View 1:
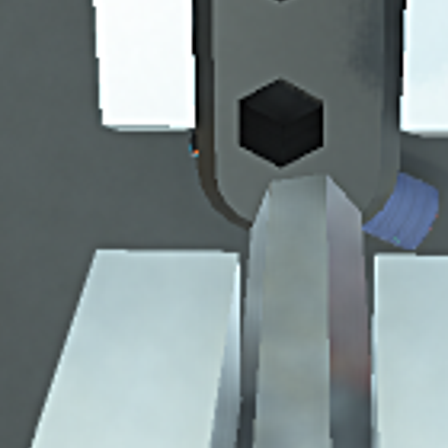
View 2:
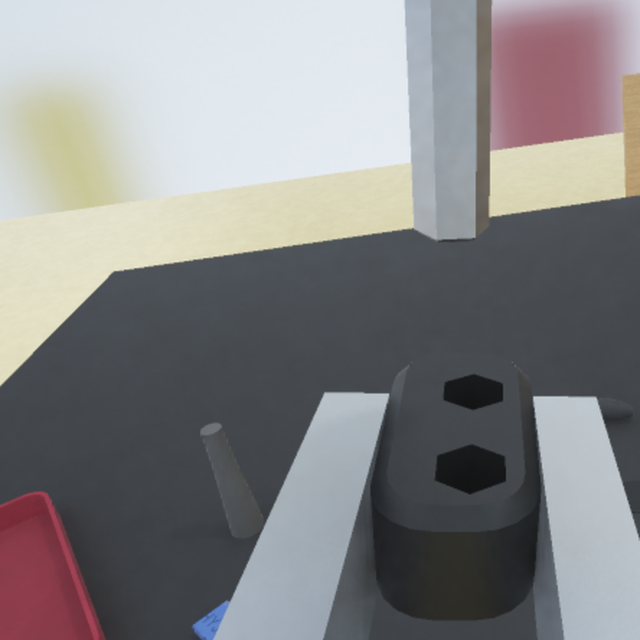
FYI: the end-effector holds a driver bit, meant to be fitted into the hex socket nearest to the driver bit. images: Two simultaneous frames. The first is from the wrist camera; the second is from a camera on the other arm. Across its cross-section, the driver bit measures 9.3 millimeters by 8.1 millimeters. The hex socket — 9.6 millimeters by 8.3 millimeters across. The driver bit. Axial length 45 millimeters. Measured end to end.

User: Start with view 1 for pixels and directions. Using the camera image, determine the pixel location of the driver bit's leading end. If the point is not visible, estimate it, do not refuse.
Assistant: (306, 218)

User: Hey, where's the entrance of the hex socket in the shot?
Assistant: (280, 123)

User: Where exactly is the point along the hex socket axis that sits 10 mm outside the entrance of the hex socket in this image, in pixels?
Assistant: (277, 164)

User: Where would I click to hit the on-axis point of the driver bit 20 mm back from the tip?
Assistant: (304, 334)

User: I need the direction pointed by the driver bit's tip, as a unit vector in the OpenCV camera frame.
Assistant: [-0.05, -0.39, 0.92]

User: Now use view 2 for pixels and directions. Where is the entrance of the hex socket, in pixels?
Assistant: (473, 391)

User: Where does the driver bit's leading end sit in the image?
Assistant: (452, 231)

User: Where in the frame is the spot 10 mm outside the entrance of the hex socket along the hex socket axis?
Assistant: (474, 327)

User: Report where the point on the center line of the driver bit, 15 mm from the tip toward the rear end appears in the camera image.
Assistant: (450, 105)

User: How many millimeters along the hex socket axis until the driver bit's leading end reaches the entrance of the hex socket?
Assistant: 23.8 mm

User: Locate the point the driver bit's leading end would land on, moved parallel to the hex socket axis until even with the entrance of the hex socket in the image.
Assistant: (452, 395)

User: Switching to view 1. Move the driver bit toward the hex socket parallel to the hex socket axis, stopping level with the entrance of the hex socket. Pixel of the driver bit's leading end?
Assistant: (310, 113)

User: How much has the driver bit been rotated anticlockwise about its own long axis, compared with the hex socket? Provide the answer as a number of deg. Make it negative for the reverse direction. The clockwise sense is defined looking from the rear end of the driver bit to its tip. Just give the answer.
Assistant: -20

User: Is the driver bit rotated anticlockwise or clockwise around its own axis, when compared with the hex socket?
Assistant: clockwise

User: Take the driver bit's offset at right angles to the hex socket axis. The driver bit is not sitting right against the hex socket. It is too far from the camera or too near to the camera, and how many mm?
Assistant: Too near to the camera, by 1.3 mm.

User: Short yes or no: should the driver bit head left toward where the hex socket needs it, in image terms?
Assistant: Yes

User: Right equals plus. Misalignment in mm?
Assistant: 2.9 mm
